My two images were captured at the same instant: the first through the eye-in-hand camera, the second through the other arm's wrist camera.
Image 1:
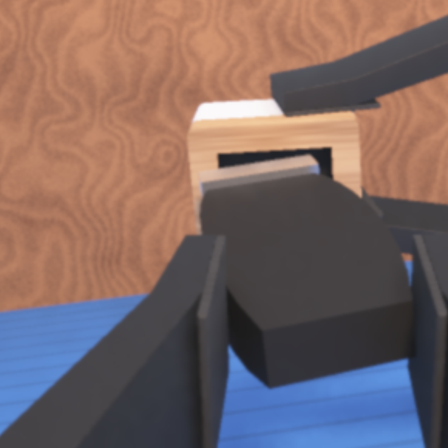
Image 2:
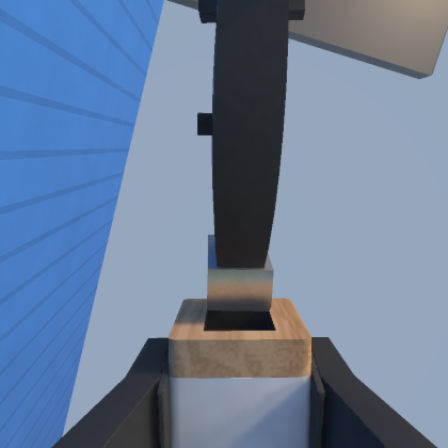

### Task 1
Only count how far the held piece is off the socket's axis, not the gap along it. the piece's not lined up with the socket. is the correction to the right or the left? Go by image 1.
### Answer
to the right
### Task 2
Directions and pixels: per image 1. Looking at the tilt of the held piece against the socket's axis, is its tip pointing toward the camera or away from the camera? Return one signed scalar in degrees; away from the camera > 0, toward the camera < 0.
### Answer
3.7
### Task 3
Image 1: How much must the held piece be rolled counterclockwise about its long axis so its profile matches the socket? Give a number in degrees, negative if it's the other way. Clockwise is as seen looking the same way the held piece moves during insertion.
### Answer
-2.2
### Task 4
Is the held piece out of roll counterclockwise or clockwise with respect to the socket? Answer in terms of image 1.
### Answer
Counterclockwise
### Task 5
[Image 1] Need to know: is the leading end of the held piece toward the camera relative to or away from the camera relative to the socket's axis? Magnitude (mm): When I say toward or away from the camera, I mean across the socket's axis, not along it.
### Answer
Away, 1.1 mm
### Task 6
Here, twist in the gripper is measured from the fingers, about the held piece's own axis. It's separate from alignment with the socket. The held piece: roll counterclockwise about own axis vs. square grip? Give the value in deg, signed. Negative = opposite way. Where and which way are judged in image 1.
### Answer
5.6
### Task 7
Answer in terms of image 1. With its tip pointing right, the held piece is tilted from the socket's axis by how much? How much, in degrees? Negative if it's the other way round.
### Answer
-10.7
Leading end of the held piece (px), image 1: (257,189)
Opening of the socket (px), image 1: (276,179)
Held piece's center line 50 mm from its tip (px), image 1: (302,271)
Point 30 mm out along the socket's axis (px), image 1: (275,227)
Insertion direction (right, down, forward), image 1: [-0.06, -0.26, 0.96]
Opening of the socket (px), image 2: (238,315)
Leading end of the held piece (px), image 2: (235,289)
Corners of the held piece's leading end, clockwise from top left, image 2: (208,271), (258,272), (269,311), (208,310)
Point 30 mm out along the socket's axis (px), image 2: (238,182)
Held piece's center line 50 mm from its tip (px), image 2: (246,62)
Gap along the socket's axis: 5.2 mm
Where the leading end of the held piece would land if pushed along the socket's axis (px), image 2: (235,311)
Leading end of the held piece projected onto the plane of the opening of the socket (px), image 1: (258,182)
